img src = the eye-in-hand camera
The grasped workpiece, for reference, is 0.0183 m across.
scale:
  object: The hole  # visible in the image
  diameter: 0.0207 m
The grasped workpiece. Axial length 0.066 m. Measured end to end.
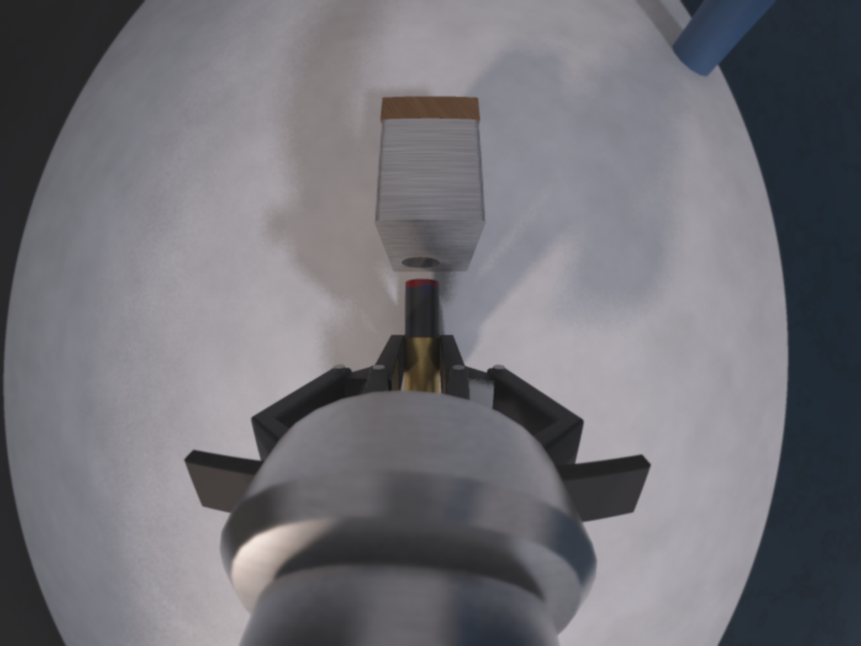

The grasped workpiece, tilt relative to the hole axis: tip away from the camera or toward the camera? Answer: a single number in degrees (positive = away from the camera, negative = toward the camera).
0

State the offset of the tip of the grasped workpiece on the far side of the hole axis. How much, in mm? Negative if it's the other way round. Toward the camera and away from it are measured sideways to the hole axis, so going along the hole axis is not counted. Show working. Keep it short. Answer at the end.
Tip at [422, 282], hole at [420, 262]
Gap along the axis ≈ 10.7 mm
Pushed straight in, it lands at [422, 263]
Its miss has a component of 0.3 px away from the camera
Scale that way ≈ 0.52 px/mm
Offset = 0.3 / 0.52 = 0.6 mm
Answer: +0.6

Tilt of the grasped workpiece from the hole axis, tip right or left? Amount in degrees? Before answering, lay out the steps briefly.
Tip at [422, 282]
50 mm back along its center line: [422, 376]
If it were straight, that would be at [422, 376]
The difference has a component of 0.1 px right
At about 1.93 px/mm, that's 0.1 / 1.93 = 0.1 mm
Its tail end leans asin(0.1 / 50) = 0° that way
Answer: 0°
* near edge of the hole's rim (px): [420, 257]
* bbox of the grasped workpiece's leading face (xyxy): [405, 278, 439, 286]
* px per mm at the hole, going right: 1.9
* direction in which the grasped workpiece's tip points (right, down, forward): [0.00, -0.99, 0.12]
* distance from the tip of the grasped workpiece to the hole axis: 1.0 mm
